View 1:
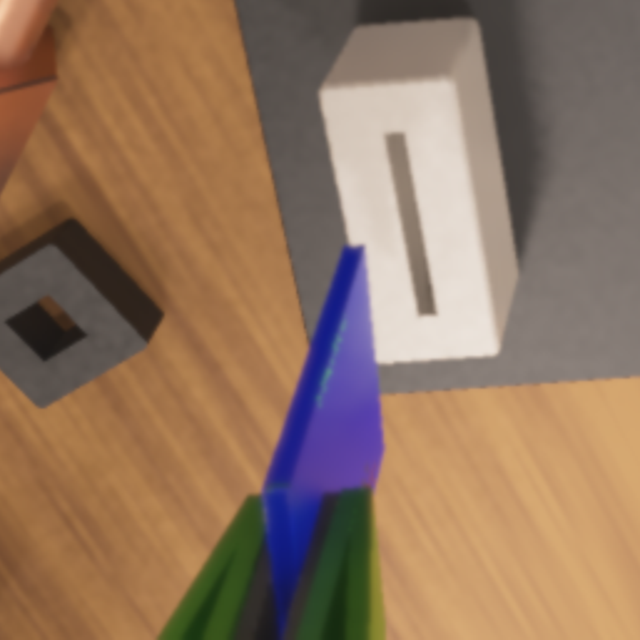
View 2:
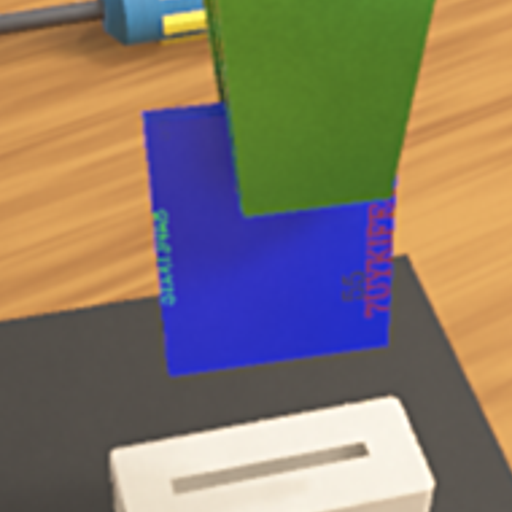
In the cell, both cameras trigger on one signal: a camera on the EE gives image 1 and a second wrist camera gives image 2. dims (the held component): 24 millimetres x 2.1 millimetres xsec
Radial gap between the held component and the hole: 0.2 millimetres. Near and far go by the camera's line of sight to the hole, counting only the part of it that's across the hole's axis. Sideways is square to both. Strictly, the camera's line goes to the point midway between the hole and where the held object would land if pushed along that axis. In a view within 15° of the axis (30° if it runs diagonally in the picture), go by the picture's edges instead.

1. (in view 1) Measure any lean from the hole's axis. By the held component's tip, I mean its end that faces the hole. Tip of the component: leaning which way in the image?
Left
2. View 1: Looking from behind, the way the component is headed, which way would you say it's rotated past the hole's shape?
Clockwise.
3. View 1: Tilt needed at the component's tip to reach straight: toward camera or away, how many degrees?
Toward, 4°
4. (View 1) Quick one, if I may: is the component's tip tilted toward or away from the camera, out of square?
Away
